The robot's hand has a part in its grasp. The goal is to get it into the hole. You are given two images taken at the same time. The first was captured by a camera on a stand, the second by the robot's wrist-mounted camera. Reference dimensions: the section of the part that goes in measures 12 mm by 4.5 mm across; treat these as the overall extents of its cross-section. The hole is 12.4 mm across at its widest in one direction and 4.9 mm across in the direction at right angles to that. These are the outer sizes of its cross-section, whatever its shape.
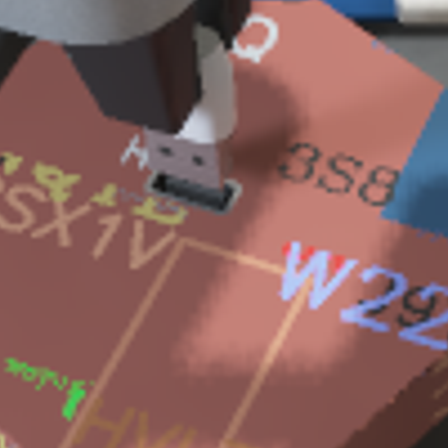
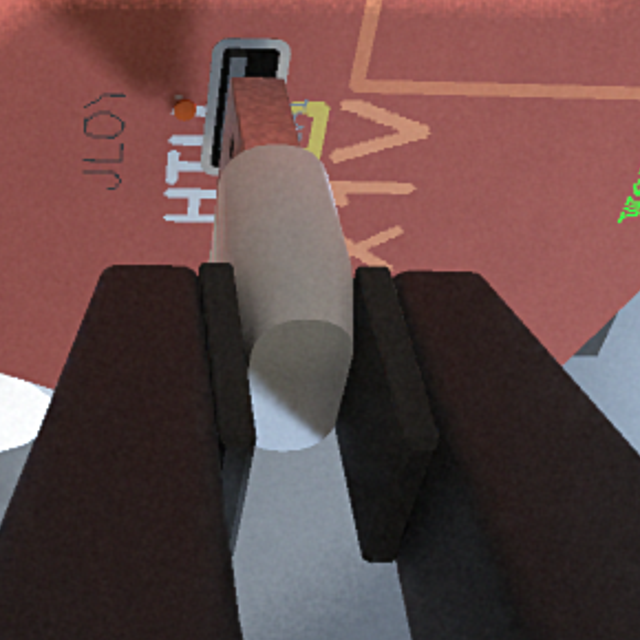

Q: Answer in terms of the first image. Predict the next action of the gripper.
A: It's lined up and straight, so push it straight in.
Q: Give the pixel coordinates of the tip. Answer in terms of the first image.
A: [191, 169]
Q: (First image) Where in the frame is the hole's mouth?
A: [193, 188]
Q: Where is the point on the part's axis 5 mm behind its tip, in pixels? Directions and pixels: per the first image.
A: [188, 148]
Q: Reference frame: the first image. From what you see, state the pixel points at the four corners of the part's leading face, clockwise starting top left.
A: [161, 148], [233, 170], [221, 191], [148, 169]
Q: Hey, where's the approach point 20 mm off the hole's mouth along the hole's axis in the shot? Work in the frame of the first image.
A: [183, 100]
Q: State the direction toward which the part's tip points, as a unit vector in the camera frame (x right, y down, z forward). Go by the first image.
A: [0.01, 0.71, 0.71]
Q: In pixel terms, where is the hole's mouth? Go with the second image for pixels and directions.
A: [243, 110]
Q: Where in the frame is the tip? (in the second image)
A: [248, 137]
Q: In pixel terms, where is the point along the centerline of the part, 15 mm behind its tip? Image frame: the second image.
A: [269, 249]
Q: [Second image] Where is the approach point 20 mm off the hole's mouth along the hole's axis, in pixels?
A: [271, 255]
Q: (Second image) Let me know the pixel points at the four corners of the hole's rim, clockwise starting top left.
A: [223, 47], [280, 48], [262, 168], [209, 166]
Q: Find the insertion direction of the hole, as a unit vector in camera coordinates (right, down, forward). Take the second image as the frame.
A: [-0.01, -0.65, 0.76]
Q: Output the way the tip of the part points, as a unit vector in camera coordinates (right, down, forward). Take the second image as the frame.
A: [0.00, -0.65, 0.76]
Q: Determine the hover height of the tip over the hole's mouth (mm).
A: 4.3 mm
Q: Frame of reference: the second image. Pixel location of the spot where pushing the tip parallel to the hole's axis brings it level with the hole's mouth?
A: [243, 110]
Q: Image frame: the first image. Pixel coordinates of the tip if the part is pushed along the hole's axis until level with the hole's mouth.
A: [193, 188]
